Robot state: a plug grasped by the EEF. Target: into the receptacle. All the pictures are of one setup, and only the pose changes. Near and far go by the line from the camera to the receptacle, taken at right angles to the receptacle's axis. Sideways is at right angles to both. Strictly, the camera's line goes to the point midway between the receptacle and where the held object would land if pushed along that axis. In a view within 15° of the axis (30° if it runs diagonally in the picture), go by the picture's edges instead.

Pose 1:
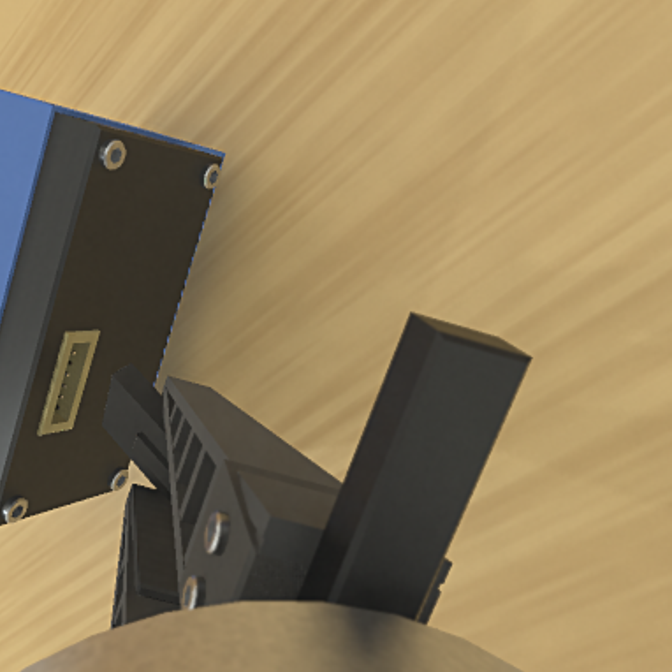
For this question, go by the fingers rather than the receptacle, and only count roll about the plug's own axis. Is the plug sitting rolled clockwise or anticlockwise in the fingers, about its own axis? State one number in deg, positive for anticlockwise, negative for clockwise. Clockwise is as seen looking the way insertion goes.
30.5
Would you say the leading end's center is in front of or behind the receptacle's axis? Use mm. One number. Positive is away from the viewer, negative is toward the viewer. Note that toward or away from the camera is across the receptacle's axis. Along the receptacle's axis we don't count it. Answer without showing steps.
-3
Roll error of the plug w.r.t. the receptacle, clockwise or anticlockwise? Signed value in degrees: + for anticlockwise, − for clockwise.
29.7
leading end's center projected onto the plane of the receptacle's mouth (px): [71, 366]

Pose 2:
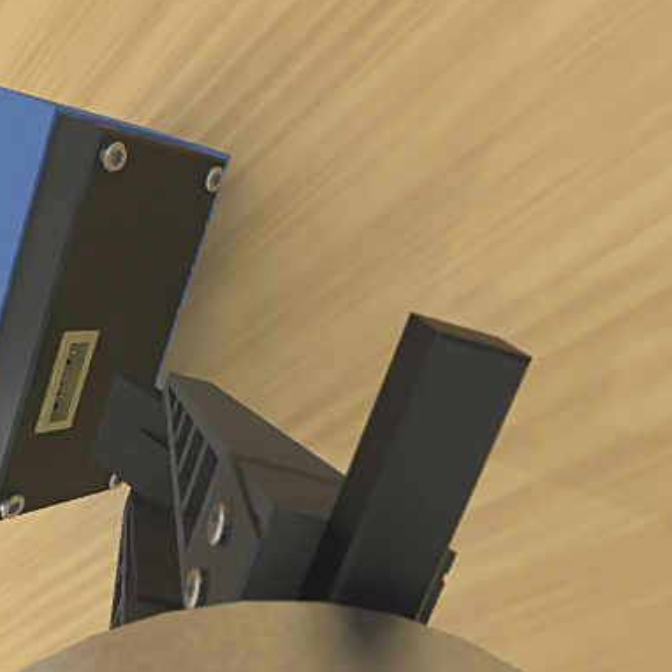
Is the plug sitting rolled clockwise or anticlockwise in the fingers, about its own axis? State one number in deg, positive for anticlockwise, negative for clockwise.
0.0
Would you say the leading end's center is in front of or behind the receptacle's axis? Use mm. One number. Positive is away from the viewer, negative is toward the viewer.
0
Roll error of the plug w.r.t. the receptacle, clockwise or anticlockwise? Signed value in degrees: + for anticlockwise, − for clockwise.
0.0
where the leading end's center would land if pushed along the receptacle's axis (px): [69, 382]

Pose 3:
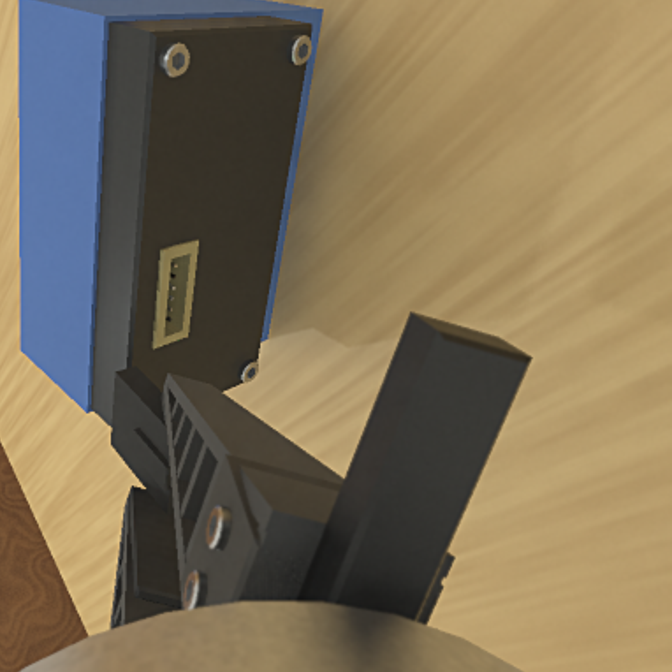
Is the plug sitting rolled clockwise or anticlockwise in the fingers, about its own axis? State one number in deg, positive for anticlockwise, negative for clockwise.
18.2
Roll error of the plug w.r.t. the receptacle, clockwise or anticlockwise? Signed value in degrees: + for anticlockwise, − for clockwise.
0.0
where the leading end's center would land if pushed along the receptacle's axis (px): [110, 394]

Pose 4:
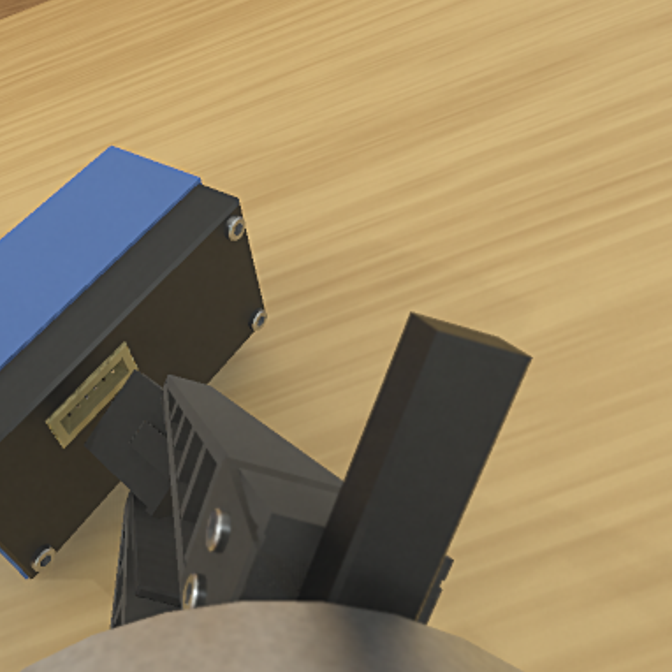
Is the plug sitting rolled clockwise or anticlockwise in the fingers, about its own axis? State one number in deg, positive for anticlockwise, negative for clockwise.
-22.6
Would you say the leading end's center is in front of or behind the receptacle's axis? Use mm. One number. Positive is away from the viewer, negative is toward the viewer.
0
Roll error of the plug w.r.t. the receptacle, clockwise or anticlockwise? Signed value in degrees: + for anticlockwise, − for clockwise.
21.7
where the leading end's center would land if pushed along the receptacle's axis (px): [95, 395]

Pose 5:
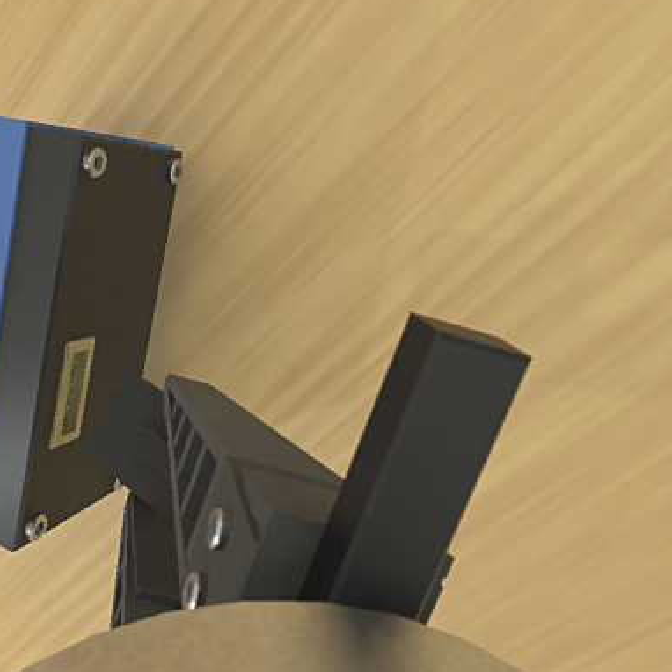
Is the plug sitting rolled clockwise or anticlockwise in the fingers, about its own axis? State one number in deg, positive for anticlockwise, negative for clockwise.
-15.3
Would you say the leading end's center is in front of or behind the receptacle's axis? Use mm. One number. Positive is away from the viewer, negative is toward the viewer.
-3
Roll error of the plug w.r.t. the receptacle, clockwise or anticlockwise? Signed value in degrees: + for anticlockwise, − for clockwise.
-17.8
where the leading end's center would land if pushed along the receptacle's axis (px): [66, 394]

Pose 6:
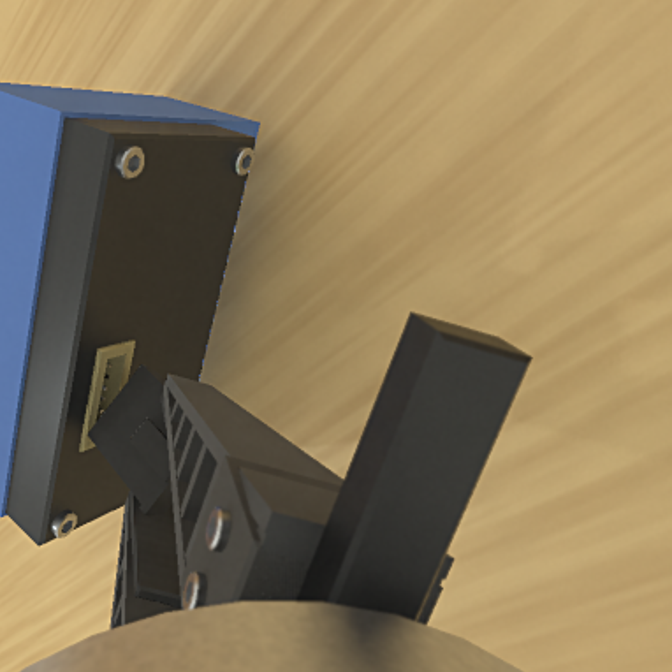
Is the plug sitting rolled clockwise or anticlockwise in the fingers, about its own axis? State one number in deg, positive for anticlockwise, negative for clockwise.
-20.8
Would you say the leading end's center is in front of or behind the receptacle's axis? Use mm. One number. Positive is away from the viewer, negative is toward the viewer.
2
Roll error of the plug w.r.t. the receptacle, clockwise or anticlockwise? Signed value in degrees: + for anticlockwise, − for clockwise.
-29.3
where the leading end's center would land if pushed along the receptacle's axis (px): [114, 397]

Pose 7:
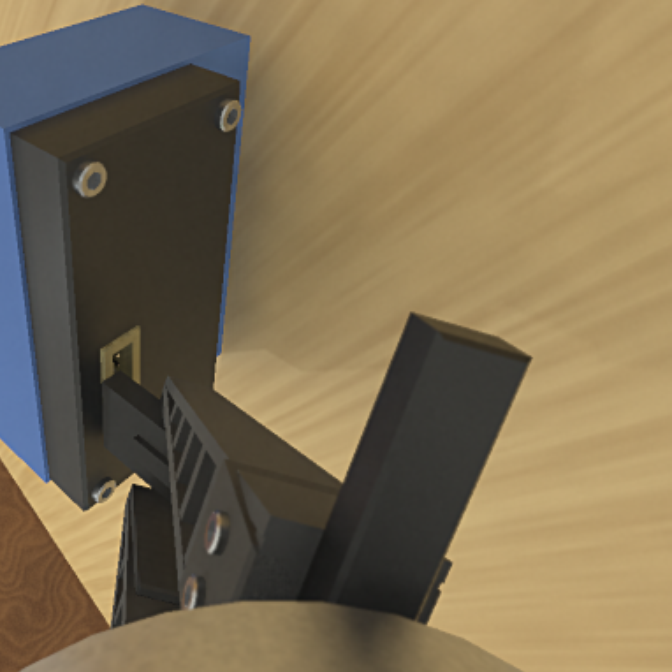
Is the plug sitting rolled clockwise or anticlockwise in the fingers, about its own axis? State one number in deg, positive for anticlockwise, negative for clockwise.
27.2
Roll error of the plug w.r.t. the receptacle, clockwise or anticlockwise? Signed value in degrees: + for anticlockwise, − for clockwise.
-1.5
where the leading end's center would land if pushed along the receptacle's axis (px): [110, 407]

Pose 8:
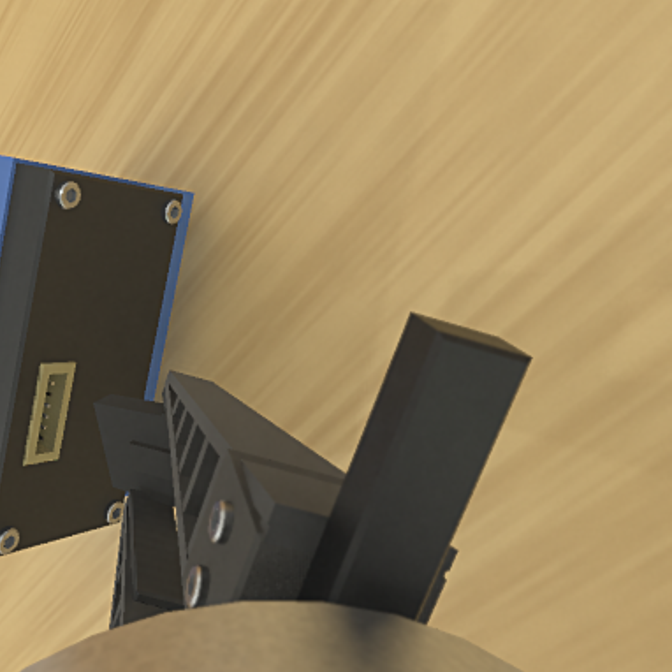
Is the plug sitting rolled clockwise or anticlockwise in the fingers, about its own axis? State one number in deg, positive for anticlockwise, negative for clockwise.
19.7
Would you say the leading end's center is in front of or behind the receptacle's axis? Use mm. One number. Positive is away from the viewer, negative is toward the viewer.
-1
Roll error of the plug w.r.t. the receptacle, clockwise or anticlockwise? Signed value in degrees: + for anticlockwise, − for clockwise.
18.2
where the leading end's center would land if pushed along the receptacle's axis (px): [51, 406]
